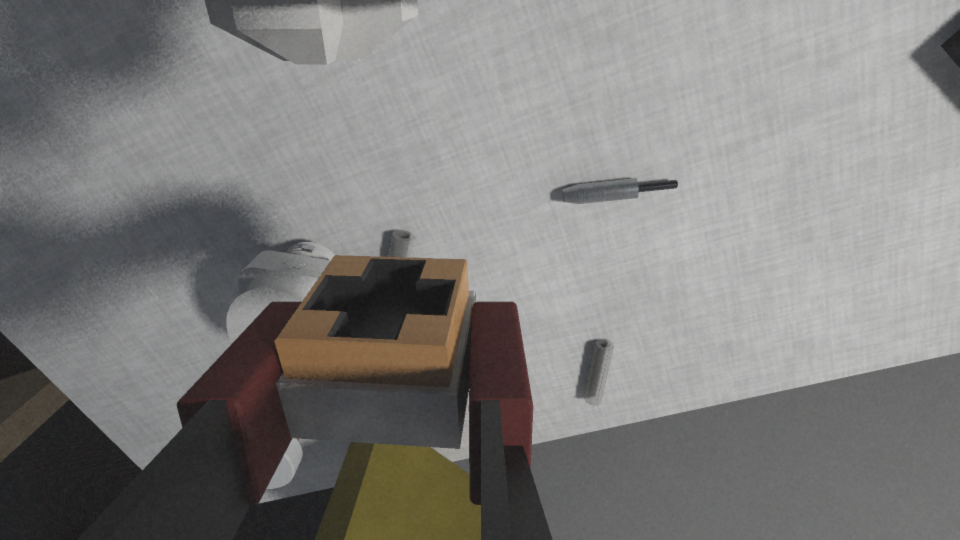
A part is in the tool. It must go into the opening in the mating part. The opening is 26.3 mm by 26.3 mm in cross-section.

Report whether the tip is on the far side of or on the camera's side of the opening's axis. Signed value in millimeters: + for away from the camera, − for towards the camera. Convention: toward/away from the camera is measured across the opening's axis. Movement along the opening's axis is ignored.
-6.3
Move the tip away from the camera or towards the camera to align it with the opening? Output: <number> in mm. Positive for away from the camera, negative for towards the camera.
6.3
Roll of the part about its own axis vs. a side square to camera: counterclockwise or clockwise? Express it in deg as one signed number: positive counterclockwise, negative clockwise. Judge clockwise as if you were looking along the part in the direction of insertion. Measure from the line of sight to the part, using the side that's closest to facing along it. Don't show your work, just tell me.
-21
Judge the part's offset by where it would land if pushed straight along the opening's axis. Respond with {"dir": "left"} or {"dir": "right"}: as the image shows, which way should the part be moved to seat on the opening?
{"dir": "right"}
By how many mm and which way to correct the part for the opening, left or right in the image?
3.3 mm right
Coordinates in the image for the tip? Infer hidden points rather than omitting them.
(325, 58)
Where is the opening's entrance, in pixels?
(382, 294)
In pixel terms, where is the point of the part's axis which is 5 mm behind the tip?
(319, 18)
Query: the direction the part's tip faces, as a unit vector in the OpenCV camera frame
[0.02, 0.86, 0.52]
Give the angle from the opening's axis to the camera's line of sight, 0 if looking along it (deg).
57°
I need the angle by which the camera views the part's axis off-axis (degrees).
82°
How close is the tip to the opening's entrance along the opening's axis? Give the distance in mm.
44.5 mm
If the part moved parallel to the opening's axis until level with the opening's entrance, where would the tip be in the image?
(367, 314)
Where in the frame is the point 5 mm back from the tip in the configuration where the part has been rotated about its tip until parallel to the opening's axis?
(319, 18)
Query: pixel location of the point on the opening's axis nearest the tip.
(348, 51)
